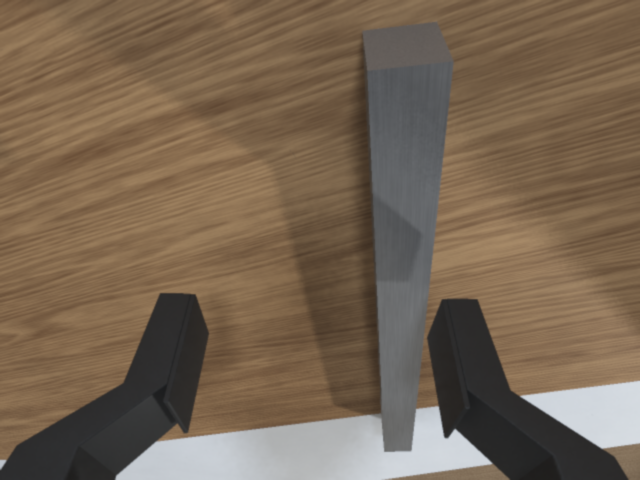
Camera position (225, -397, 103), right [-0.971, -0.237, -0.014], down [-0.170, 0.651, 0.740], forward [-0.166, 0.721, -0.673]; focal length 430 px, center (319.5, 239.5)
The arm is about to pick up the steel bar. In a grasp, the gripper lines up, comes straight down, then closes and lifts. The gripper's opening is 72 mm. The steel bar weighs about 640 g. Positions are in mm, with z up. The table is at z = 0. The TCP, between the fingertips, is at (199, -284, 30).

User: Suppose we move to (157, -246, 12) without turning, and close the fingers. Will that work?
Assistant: Yes
